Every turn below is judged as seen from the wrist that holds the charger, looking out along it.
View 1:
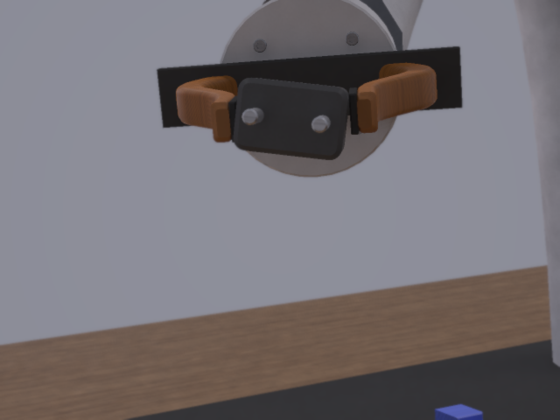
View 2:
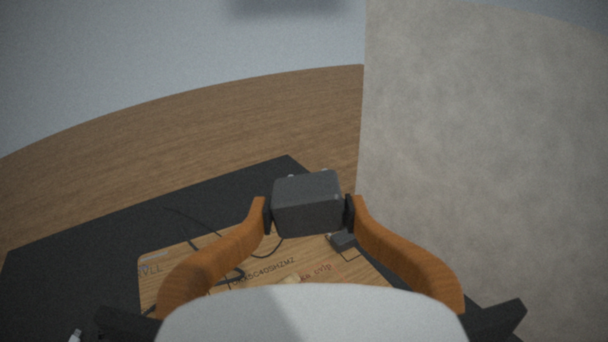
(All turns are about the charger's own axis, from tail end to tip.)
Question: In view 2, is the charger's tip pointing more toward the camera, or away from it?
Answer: away

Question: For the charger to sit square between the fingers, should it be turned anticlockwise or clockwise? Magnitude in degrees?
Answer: 10.1 degrees clockwise
